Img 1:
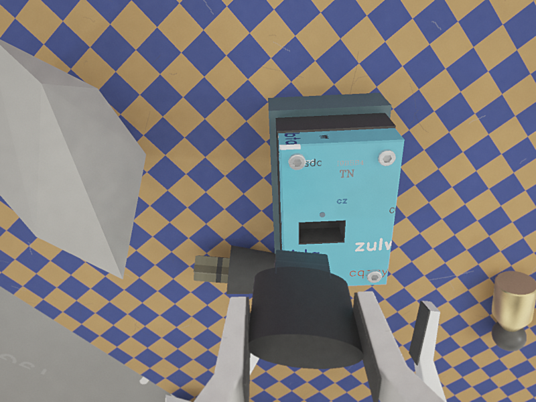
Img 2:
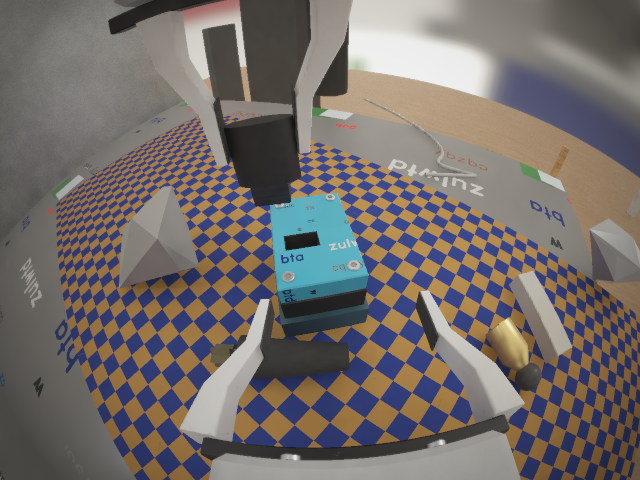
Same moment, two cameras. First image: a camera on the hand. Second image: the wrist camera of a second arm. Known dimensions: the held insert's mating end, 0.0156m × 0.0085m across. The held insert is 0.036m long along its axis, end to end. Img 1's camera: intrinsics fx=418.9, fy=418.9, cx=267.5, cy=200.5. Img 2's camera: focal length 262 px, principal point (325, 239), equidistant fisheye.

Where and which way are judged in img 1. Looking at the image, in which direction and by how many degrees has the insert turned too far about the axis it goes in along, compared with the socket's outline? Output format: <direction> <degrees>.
clockwise 7.3
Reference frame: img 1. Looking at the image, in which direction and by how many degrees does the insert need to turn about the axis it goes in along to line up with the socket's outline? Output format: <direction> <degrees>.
counterclockwise 7.3
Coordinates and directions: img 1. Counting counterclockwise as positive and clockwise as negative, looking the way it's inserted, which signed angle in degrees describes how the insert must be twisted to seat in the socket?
7.3°
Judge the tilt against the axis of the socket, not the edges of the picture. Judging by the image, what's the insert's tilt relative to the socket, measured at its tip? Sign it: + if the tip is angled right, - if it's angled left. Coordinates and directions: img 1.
2.0°
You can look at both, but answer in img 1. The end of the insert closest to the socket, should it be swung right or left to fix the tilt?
It should be swung left.
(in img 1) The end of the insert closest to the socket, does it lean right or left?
It leans right.
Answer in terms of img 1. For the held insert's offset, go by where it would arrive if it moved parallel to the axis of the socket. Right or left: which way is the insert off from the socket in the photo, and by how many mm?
Left, 8.8 mm
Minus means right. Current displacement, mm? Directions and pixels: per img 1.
8.8 mm
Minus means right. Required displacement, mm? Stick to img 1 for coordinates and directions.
-8.8 mm
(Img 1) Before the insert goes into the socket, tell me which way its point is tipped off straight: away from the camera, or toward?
Away
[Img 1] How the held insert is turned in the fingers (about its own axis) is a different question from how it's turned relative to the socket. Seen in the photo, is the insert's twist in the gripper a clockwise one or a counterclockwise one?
It's a clockwise twist.
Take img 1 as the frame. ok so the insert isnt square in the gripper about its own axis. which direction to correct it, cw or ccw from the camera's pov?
ccw
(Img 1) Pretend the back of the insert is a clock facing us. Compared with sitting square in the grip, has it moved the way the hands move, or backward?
It has moved the way the hands move, 7.4°.
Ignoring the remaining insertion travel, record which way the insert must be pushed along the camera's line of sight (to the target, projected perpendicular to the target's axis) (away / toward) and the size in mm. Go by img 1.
Away, 6.5 mm
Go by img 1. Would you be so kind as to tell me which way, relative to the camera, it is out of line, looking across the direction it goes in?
Toward the camera
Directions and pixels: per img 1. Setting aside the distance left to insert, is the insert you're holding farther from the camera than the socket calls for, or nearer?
Nearer
